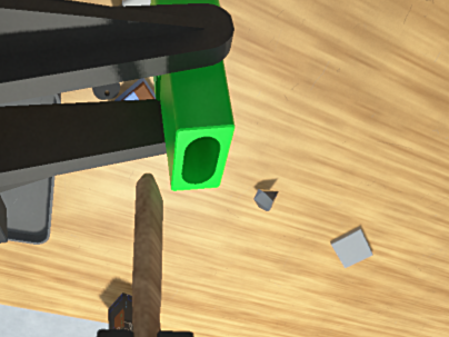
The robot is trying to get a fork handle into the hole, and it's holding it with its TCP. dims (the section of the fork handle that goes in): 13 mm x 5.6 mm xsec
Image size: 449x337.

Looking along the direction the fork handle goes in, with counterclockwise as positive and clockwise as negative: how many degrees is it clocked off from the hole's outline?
20°
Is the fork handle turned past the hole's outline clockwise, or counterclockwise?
counterclockwise
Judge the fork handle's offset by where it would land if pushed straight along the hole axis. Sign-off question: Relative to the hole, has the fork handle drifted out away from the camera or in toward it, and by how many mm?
Out away from the camera, 3.4 mm
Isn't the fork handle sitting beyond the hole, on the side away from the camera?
Yes
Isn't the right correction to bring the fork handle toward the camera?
Yes
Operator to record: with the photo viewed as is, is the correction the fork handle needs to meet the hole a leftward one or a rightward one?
Rightward
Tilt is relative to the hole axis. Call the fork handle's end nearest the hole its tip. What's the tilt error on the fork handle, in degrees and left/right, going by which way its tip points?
6° right
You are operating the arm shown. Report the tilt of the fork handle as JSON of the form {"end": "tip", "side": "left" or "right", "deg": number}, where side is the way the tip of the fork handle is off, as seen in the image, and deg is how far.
{"end": "tip", "side": "right", "deg": 6}
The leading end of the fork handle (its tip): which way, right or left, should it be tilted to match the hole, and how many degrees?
Left, 6°
